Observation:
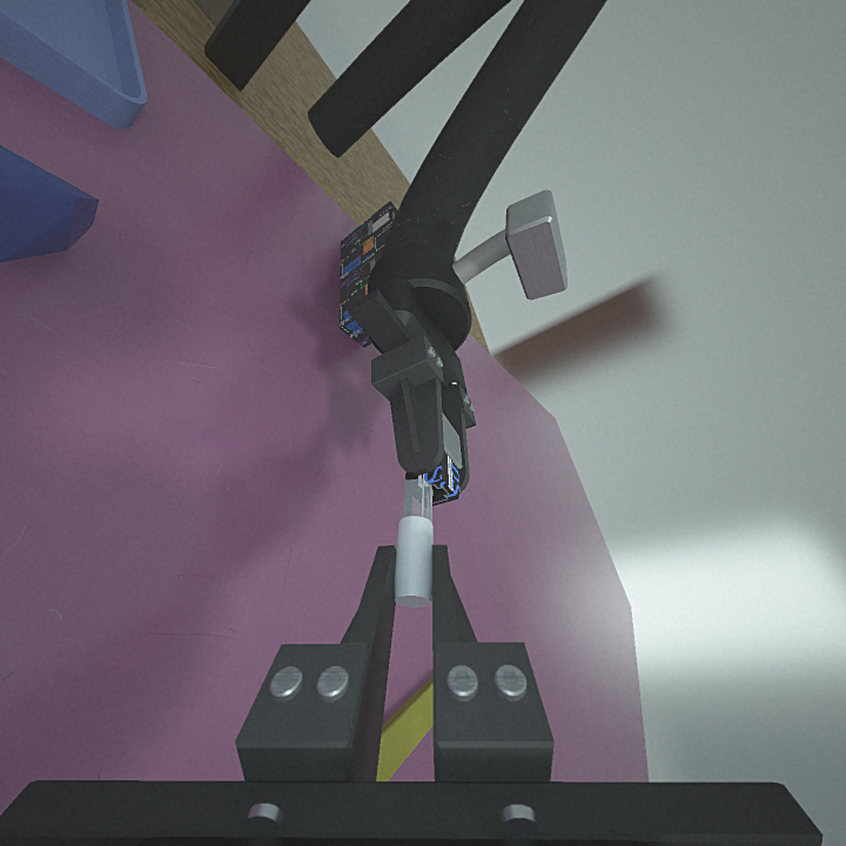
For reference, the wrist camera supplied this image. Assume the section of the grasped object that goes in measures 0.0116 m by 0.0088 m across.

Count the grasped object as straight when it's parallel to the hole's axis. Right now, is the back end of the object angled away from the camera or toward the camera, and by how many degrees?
Away from the camera, 2 degrees

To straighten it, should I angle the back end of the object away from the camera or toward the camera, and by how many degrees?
Toward the camera, 2 degrees

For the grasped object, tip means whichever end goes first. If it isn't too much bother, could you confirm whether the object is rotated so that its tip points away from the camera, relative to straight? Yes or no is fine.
No

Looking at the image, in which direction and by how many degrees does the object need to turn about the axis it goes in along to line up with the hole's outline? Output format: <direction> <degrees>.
counterclockwise 17

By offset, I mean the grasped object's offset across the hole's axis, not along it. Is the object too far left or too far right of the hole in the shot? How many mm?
Left, 6 mm

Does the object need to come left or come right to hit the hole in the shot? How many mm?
Right, 6 mm

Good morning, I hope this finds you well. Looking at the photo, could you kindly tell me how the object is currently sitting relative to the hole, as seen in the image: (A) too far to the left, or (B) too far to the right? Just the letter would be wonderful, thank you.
A

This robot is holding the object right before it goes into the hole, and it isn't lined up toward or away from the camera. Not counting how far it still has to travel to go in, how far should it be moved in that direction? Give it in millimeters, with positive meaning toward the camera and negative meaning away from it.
-12 mm
